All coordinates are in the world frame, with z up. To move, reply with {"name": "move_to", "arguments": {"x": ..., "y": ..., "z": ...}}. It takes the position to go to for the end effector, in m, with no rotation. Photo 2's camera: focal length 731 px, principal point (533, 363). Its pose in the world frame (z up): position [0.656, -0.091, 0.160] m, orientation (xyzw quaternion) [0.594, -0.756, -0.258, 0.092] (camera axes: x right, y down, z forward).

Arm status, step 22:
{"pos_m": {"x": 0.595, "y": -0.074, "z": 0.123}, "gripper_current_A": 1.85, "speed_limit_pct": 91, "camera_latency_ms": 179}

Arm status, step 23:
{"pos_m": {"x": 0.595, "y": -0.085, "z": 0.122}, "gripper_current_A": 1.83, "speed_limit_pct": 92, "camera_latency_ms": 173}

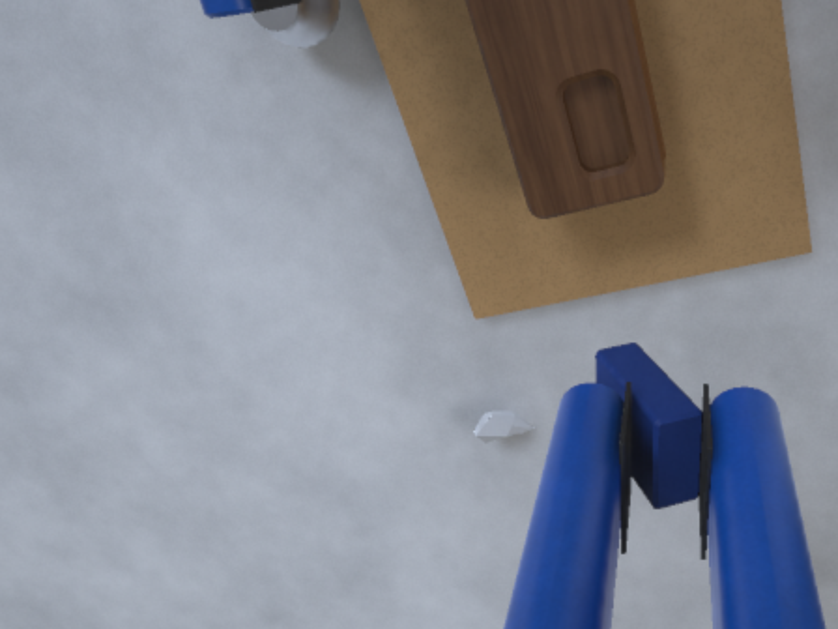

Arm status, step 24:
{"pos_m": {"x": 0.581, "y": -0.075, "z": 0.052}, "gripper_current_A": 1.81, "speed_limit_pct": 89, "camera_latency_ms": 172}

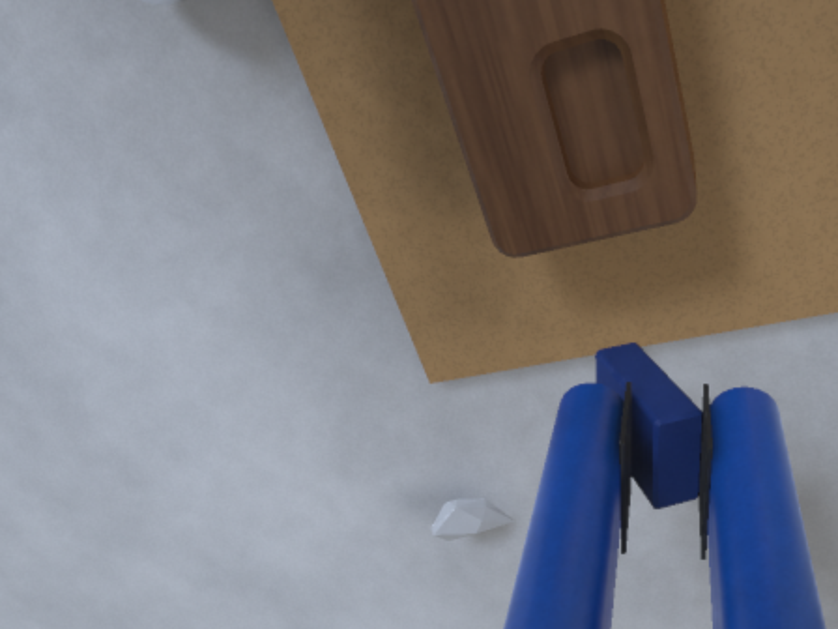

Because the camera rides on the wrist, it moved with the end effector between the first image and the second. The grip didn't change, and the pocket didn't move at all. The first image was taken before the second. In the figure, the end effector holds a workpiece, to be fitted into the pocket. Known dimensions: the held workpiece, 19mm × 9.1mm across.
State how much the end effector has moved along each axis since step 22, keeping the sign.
{"x": -0.014, "y": -0.001, "z": -0.071}
